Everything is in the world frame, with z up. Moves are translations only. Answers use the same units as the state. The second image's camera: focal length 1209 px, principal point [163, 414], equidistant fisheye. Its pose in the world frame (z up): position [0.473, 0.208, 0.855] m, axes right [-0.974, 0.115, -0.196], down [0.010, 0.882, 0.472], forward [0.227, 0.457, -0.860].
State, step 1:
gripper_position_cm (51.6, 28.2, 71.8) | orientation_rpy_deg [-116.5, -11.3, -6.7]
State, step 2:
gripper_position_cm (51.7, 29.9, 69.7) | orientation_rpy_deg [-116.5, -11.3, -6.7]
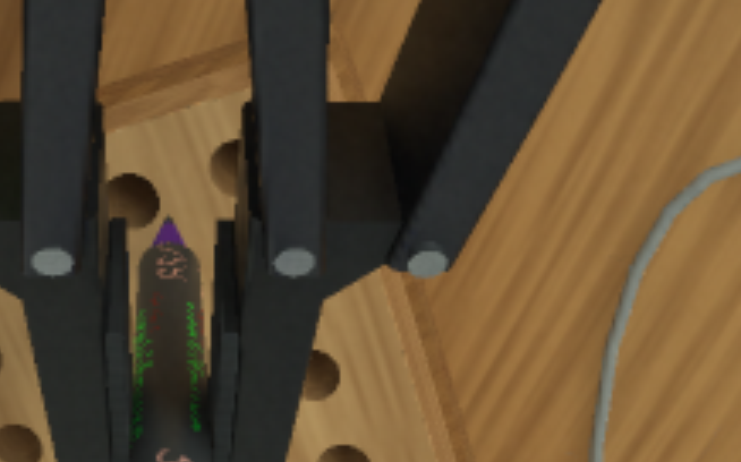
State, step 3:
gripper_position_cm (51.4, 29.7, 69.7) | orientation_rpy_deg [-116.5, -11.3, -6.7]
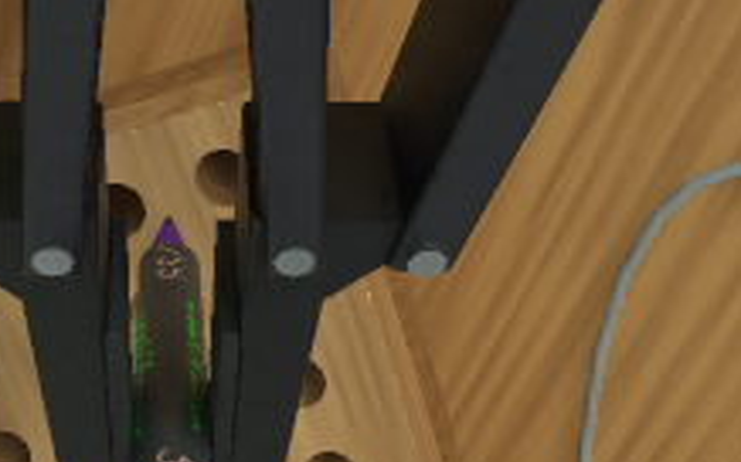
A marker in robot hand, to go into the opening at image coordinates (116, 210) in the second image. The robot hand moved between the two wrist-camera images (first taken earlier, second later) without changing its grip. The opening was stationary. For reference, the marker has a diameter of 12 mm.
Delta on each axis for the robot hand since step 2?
(-0.3, -0.2, 0.0)
